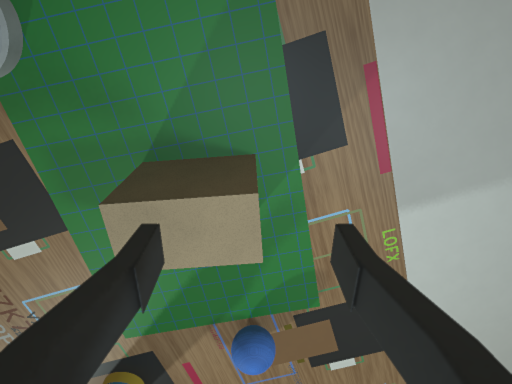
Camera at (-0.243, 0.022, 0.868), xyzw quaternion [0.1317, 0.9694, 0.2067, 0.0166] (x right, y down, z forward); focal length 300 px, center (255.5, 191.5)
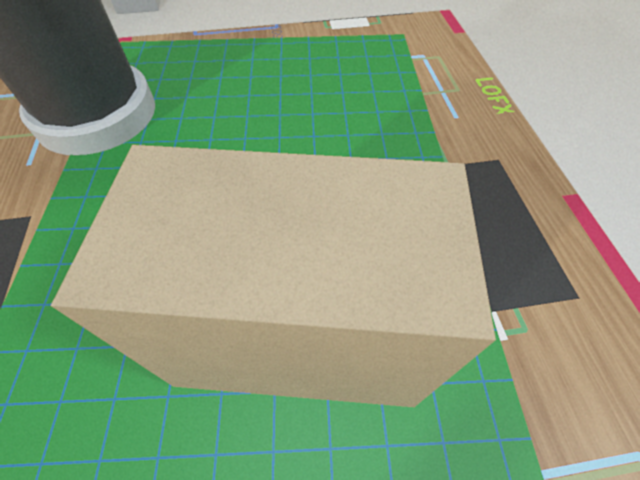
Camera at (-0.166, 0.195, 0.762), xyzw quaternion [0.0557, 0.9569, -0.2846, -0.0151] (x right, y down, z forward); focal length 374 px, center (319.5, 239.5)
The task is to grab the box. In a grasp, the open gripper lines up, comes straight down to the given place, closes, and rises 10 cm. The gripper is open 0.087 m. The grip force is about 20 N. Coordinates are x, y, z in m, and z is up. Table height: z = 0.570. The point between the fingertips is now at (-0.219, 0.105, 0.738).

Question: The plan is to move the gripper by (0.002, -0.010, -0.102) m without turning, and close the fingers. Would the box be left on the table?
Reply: Yes

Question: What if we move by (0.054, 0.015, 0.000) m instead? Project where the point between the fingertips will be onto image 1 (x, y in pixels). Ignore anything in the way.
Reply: (160, 288)

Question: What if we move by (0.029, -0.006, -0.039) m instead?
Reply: (201, 211)

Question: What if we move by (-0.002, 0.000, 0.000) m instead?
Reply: (252, 242)

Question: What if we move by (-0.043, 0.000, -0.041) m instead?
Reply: (314, 190)
